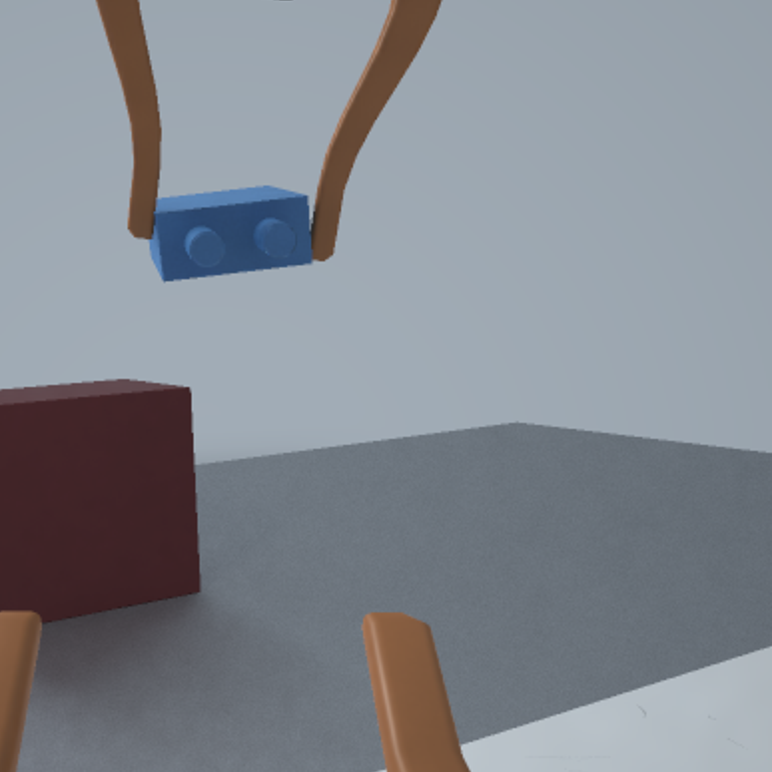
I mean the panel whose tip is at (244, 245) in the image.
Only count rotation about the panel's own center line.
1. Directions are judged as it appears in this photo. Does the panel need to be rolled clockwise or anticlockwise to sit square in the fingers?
clockwise
